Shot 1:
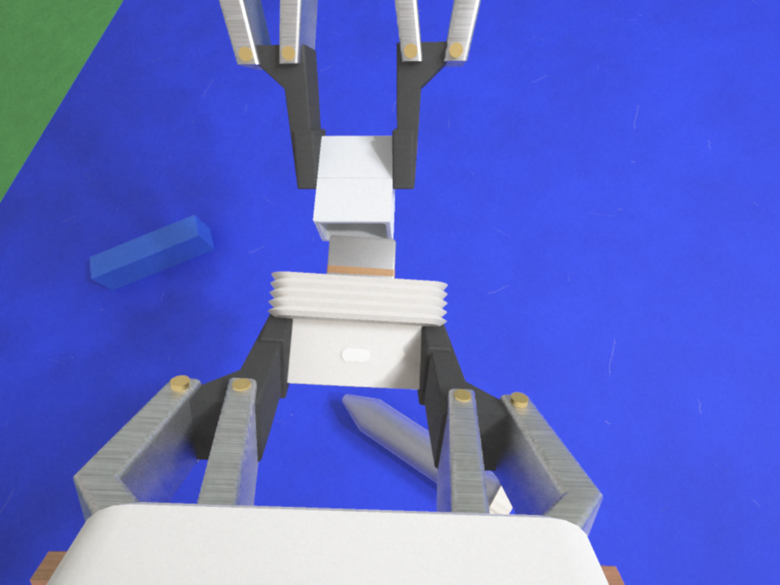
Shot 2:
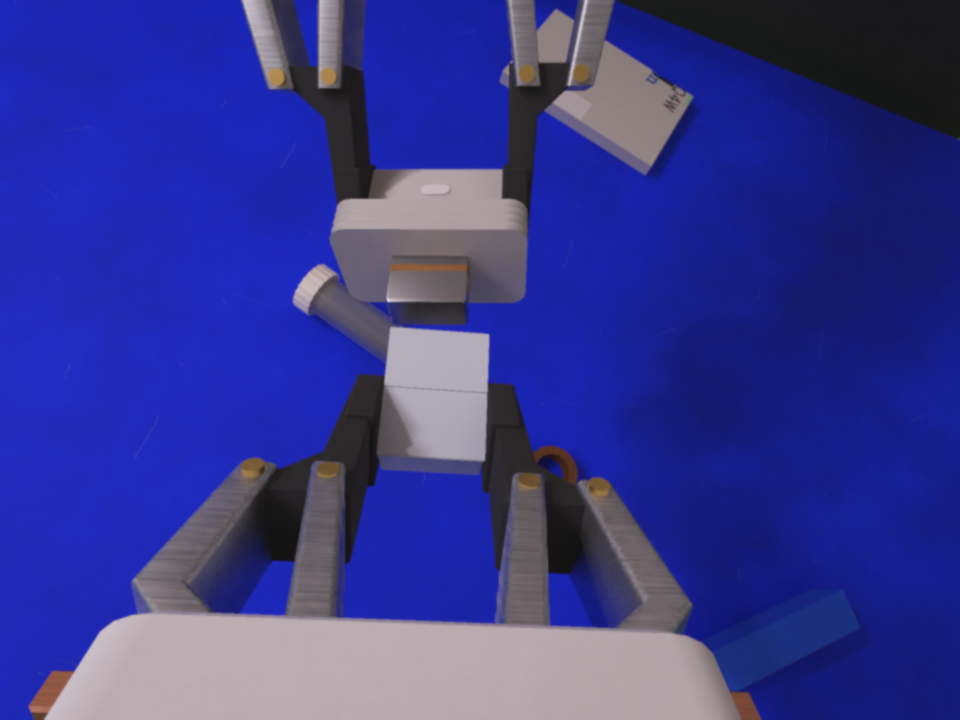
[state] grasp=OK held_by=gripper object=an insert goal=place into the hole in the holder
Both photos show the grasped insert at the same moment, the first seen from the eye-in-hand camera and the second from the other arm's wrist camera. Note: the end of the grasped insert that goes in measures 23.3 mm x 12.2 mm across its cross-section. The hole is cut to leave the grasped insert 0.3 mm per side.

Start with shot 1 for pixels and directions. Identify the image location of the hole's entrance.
(354, 232)
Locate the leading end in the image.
(362, 242)
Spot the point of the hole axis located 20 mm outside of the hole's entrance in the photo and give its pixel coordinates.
(351, 281)
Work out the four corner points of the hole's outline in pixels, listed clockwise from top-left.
(320, 223), (385, 224), (387, 239), (326, 239)
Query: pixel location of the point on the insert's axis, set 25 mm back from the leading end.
(358, 310)
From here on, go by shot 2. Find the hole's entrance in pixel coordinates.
(439, 342)
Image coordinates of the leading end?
(427, 313)
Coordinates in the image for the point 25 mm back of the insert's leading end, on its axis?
(434, 249)
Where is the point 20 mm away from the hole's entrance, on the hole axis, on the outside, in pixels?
(443, 284)
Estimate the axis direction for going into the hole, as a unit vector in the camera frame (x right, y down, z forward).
[-0.04, 0.92, -0.40]
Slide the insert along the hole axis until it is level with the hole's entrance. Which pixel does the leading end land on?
(425, 333)
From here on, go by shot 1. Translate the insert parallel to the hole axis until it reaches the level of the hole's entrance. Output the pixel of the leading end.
(363, 225)
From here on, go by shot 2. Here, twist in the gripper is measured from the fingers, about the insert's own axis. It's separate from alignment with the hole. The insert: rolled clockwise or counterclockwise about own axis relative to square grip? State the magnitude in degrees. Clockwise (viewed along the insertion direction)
0 degrees
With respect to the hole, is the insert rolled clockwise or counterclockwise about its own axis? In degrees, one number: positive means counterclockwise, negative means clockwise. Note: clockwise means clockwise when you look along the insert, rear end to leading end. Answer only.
-8
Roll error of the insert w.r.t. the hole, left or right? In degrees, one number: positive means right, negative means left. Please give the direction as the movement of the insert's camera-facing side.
-8
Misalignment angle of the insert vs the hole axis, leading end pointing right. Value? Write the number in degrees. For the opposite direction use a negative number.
-1
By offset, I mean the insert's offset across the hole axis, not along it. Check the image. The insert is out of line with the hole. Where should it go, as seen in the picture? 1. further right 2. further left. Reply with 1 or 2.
1
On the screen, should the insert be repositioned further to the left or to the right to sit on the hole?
It should be repositioned further to the right.
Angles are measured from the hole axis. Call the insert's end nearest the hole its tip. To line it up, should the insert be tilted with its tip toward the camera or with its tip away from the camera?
Tilt it 8° with its tip away from the camera.
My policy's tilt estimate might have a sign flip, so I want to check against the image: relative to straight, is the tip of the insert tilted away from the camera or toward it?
The tip is tilted toward the camera.
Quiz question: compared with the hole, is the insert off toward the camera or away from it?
Toward it
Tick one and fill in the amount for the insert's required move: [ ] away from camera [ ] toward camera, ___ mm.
Away from camera, 5 mm
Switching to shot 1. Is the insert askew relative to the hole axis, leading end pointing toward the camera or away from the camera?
toward
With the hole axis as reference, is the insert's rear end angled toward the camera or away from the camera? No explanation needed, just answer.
away
